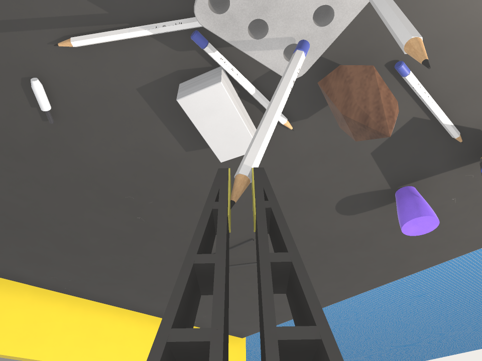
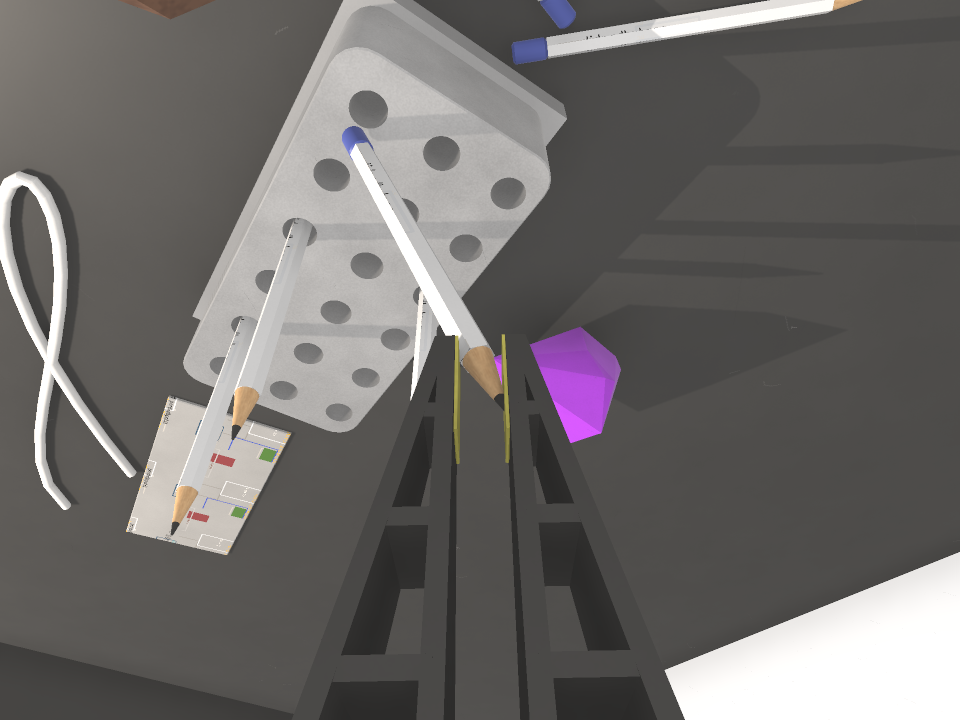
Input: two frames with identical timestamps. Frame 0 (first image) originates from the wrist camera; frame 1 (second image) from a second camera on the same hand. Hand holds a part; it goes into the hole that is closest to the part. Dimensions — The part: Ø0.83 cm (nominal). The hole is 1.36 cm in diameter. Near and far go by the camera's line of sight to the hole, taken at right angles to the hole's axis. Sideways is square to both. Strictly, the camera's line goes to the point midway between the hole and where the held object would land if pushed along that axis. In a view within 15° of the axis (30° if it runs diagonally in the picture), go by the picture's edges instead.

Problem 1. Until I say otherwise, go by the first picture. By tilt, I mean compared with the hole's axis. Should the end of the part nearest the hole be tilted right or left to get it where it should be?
left
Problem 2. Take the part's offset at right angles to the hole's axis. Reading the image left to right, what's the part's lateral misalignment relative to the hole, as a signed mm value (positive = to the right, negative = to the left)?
+8.2 mm
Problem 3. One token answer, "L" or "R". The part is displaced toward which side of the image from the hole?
R
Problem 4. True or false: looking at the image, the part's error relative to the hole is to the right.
True
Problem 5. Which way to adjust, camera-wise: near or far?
Far.
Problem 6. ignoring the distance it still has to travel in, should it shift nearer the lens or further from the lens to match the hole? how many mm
further from the lens, 5.3 mm
